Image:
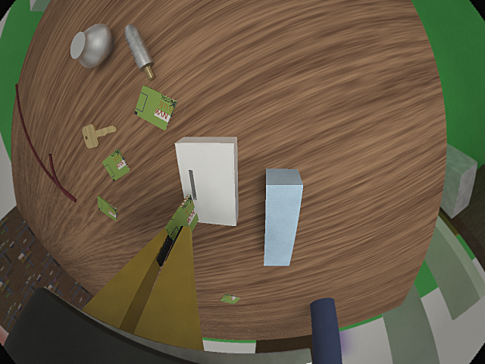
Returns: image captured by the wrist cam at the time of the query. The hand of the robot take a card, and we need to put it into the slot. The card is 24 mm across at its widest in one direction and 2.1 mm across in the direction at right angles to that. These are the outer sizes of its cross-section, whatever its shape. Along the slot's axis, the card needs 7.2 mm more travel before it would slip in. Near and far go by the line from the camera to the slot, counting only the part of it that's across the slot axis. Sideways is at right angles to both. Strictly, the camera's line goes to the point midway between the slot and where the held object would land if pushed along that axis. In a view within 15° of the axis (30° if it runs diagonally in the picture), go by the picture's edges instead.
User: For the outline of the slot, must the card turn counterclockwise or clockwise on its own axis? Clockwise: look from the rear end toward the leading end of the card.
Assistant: Clockwise
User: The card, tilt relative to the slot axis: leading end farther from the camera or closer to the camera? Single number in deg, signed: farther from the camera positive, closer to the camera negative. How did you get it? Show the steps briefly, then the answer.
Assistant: If it were straight, the card would be seen about 44° from end-on
It's seen about 51° from end-on
Its rear end leans 51 - 44 = 7° farther from the camera, so its leading end points closer to the camera
=> -7
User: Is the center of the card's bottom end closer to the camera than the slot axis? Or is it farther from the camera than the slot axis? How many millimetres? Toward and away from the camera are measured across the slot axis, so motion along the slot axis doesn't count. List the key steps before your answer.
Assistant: Leading end at (193, 207), slot at (192, 185)
Gap along the axis ≈ 7.2 mm
Pushed straight in, it lands at (196, 201)
Its miss has a component of 11.4 px farther from the camera
Scale that way ≈ 1.05 px/mm
Offset = 11.4 / 1.05 = 10.9 mm
=> Farther, 10.9 mm
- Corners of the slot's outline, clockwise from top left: (188, 169), (192, 170), (197, 200), (193, 199)
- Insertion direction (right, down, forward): [0.12, -0.49, 0.86]
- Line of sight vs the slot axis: 38°
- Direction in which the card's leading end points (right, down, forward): [0.22, -0.56, 0.80]
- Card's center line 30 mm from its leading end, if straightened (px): (177, 237)
